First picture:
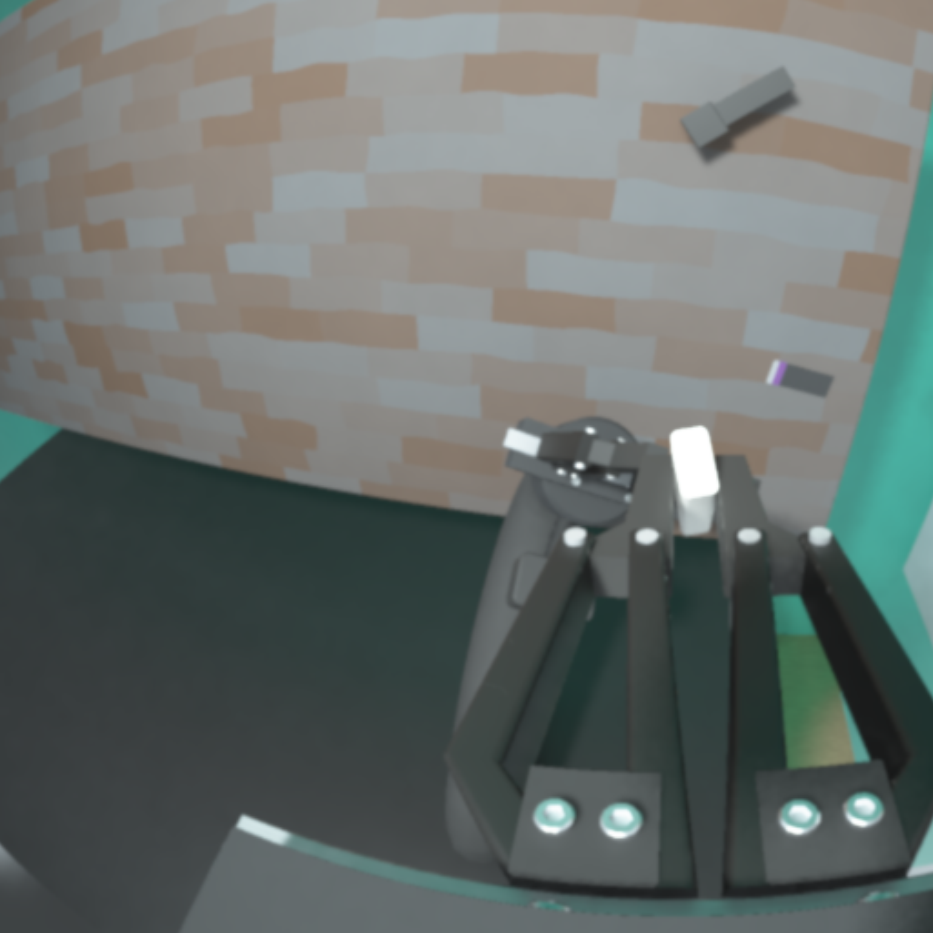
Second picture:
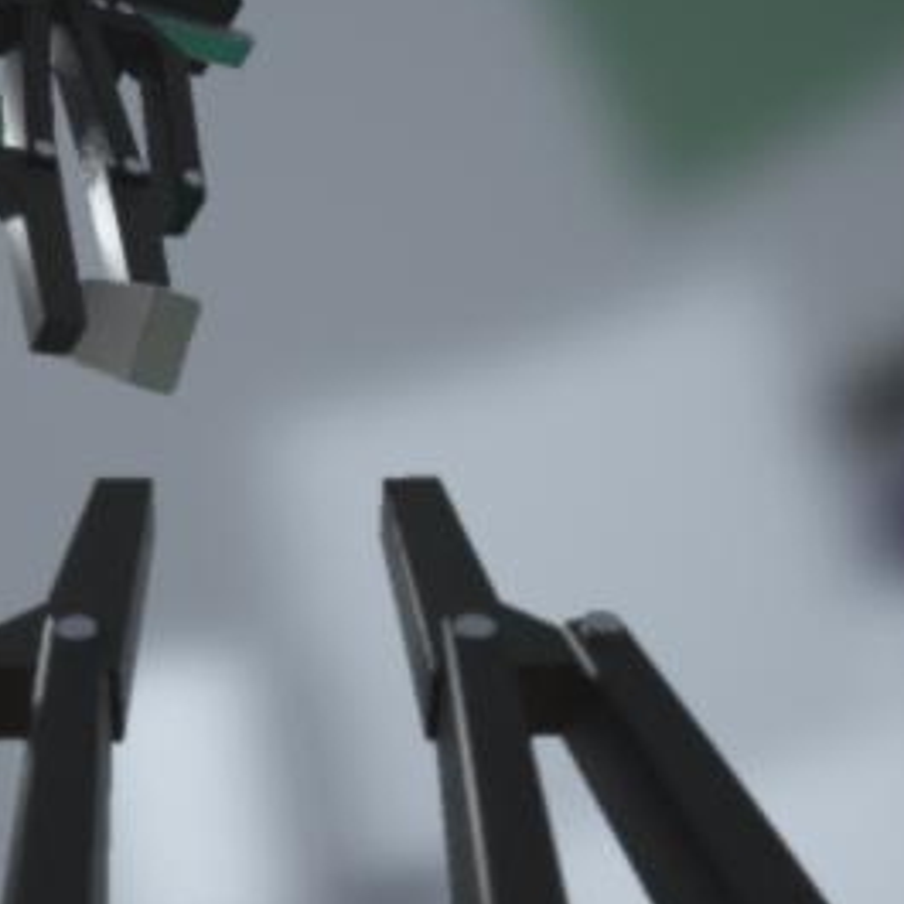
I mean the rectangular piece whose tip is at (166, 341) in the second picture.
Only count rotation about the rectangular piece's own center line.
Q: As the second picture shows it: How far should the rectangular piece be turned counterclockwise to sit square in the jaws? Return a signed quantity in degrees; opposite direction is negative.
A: 10
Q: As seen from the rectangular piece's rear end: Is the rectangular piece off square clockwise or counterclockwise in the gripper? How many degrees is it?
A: 10° counterclockwise
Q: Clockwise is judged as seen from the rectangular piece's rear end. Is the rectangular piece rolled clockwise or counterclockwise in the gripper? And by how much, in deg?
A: 10° counterclockwise
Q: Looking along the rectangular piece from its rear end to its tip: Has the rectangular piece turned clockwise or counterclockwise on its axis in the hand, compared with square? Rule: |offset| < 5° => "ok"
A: counterclockwise
